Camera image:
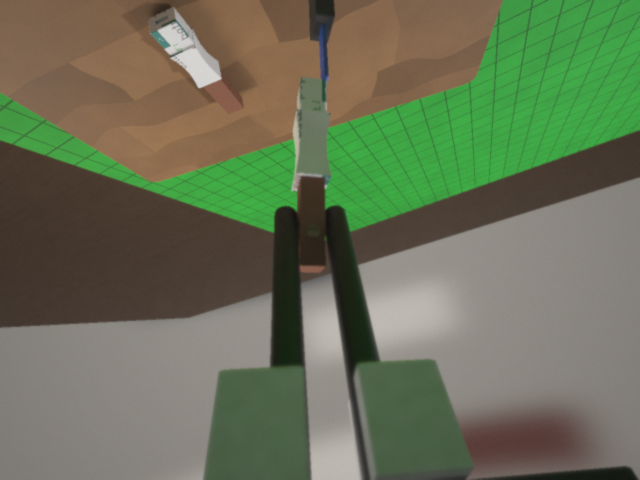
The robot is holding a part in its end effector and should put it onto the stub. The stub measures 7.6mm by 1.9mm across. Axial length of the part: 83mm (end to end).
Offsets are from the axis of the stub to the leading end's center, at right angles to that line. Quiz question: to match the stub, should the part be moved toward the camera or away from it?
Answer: Away from it

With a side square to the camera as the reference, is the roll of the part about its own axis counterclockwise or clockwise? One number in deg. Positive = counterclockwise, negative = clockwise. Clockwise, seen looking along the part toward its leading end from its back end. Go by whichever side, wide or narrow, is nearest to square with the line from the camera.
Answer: -8

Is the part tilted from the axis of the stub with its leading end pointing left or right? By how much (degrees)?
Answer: Right, 2 degrees

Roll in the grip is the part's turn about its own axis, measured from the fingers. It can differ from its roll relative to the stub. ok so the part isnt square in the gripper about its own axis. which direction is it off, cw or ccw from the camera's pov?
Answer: cw

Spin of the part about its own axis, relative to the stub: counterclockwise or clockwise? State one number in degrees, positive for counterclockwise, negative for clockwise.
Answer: 2

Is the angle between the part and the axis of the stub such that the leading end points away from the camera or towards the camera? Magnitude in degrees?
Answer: Towards, 3 degrees

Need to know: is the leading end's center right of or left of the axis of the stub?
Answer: Left

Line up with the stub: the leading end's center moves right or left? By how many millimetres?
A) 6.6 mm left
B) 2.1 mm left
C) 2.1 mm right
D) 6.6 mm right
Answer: D
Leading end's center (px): [311, 90]
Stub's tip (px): [324, 82]
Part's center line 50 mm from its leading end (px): [310, 192]
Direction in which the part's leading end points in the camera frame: [0.00, -0.96, 0.27]
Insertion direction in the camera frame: [-0.04, -0.95, 0.32]
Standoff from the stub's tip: 5.6 mm
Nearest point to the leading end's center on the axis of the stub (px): [325, 92]
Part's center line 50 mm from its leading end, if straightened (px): [314, 189]
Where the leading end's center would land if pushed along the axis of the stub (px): [310, 80]
